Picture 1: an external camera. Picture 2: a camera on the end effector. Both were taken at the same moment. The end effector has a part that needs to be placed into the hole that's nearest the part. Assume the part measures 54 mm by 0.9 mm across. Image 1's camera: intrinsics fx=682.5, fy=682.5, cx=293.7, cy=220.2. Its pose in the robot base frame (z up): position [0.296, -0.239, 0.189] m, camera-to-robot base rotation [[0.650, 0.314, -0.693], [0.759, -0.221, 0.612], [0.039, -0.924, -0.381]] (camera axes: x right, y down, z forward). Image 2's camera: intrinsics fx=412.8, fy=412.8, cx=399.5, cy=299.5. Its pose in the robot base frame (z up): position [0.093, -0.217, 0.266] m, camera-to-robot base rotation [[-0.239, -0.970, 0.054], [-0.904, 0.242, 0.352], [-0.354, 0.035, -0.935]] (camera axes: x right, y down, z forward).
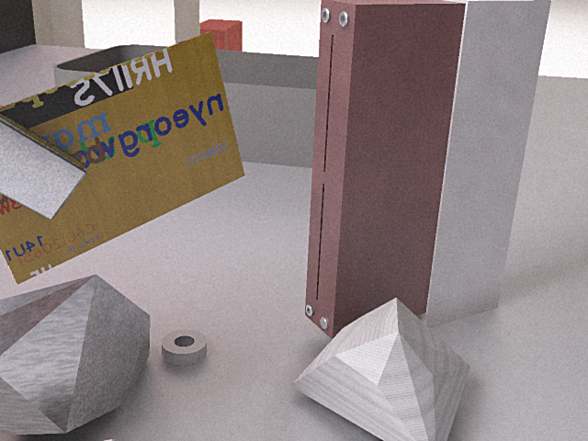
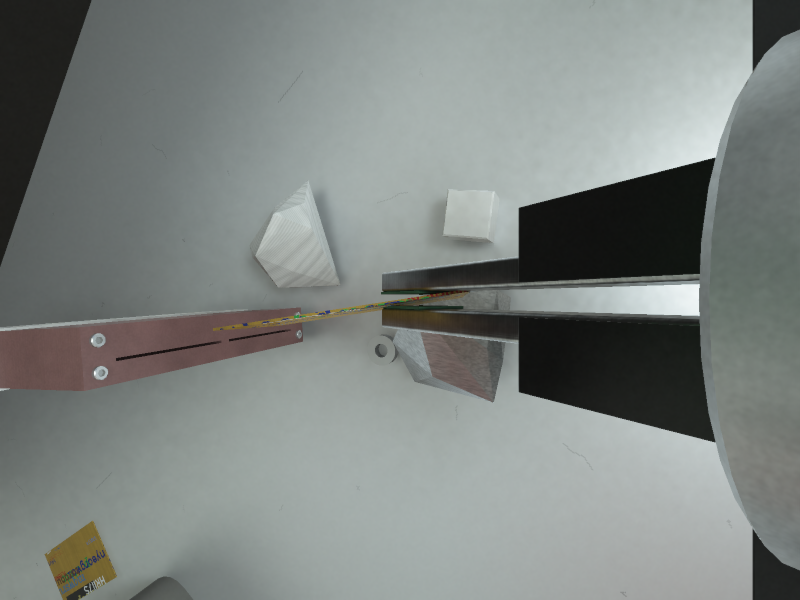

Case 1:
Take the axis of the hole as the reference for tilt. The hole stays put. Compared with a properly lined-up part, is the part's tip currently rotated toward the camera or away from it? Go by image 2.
The tip is rotated 14.8° toward the camera.
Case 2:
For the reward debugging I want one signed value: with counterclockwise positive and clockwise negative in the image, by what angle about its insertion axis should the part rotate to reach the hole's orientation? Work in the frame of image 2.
2.3°
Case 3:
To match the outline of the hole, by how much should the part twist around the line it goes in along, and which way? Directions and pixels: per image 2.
Anticlockwise, 2.3°.
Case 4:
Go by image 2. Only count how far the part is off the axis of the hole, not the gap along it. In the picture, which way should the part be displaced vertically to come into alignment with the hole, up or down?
Down
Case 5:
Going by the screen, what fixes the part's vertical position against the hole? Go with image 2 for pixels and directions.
Bring it lower
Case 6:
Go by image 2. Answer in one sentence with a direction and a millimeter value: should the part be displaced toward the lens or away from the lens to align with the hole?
It should be displaced 6 mm away from the lens.
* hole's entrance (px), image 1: [328, 105]
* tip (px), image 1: [228, 107]
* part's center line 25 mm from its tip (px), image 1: [165, 134]
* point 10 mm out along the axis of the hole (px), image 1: [306, 107]
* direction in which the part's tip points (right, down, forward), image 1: [0.80, -0.43, 0.42]
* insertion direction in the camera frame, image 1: [0.87, -0.16, 0.47]
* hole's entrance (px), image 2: [176, 349]
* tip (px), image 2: [250, 326]
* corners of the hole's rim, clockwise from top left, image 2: [118, 357], [219, 340], [220, 343], [118, 360]
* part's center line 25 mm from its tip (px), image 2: [310, 317]
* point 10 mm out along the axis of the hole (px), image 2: [192, 349]
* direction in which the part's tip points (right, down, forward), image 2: [-0.98, 0.15, 0.10]
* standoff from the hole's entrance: 4.7 cm
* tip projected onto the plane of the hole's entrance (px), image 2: [164, 330]
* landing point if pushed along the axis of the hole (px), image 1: [341, 97]
